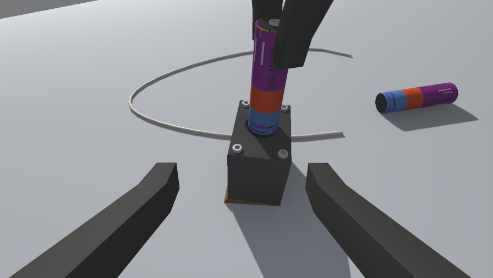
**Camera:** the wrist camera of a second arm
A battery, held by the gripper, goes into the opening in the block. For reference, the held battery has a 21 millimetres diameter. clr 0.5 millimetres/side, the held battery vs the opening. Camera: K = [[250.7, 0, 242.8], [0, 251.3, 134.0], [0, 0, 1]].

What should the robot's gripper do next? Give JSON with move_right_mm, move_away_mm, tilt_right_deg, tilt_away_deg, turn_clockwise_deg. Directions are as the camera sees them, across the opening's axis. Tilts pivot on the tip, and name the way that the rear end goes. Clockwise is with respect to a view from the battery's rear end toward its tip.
{"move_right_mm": 0.0, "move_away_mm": 0.0, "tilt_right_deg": 0, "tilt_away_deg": 0, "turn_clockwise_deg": 0}
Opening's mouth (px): [262, 125]
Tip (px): [262, 125]
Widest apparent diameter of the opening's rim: 31 px
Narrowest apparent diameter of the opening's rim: 21 px
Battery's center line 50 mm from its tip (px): [271, 59]
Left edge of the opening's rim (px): [247, 123]
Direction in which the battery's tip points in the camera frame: [-0.04, 0.72, 0.70]
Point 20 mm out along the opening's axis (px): [265, 102]
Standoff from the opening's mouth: 0.1 mm
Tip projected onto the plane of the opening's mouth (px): [262, 125]
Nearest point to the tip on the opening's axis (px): [262, 125]
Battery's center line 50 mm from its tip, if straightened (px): [271, 59]
